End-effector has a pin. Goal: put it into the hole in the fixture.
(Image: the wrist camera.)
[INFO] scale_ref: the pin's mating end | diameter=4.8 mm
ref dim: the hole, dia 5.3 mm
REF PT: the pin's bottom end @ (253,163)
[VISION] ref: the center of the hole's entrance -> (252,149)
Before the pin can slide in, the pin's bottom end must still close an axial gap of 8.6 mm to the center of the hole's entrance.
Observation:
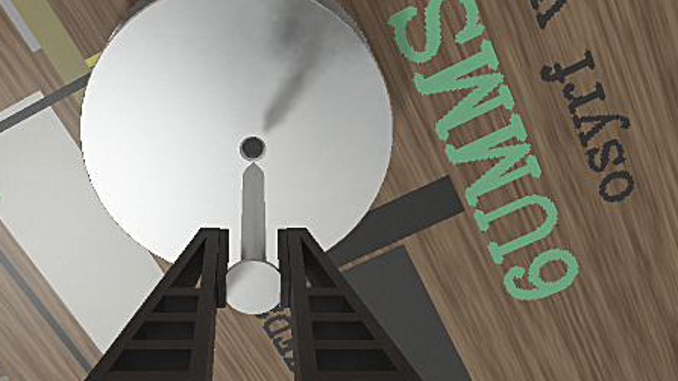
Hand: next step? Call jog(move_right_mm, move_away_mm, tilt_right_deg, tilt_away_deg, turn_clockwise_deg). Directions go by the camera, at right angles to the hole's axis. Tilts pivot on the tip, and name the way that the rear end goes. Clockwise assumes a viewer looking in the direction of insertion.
jog(-0.2, -0.1, 0, 0, 0)
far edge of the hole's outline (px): (252,159)
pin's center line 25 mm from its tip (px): (253,210)
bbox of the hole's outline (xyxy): [241, 139, 263, 159]
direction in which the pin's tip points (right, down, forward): [0.00, -0.48, 0.88]
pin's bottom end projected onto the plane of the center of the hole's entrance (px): (253,149)
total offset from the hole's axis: 0.2 mm
